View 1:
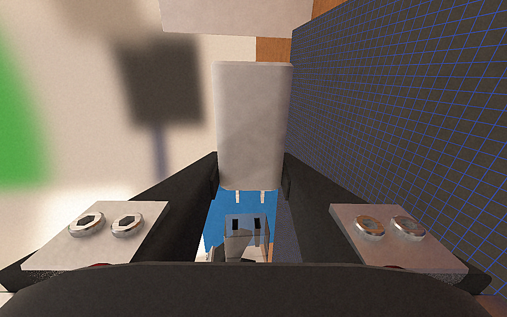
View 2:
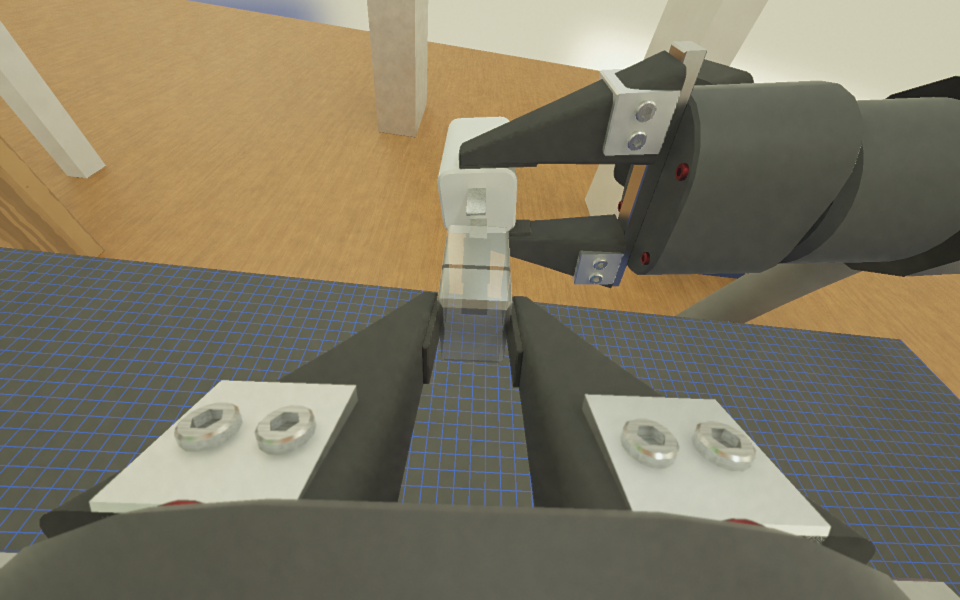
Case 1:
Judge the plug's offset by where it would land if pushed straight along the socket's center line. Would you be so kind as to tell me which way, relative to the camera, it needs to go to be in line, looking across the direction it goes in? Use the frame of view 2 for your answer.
Toward the camera
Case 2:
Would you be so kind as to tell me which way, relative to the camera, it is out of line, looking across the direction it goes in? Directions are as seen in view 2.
Away from the camera
